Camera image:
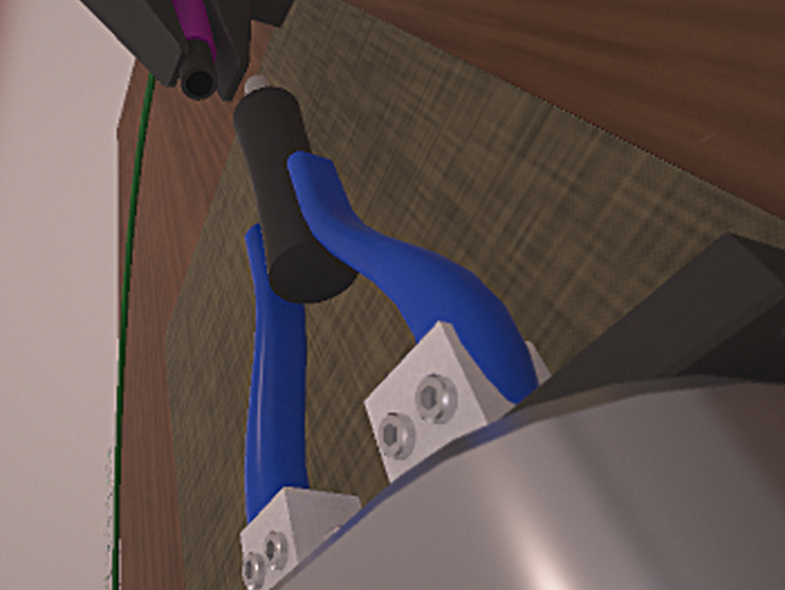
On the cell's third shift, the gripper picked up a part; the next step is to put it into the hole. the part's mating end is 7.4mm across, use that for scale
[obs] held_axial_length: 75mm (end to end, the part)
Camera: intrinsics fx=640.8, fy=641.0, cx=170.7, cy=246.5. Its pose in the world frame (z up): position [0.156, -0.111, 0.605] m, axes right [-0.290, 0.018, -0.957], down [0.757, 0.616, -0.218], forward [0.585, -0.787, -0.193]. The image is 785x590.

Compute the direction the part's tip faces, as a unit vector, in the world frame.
[-0.06, -1.00, 0.05]
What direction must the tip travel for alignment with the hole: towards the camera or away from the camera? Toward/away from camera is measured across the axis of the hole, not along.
Towards
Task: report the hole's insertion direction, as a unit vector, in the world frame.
[-0.04, -1.00, 0.05]
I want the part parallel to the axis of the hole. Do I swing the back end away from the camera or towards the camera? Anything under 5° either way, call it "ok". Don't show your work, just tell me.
ok
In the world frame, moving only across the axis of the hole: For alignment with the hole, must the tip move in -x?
No
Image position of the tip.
(256, 86)
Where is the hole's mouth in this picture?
(199, 83)
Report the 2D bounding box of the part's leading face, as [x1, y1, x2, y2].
[244, 74, 269, 97]
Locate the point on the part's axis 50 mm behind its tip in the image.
(289, 194)
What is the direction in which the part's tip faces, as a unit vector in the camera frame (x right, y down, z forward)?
[-0.05, -0.67, 0.74]
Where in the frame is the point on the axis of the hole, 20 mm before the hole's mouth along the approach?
(206, 119)
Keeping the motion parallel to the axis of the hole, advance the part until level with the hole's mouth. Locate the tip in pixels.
(256, 85)
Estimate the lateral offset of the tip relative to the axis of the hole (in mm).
16 mm
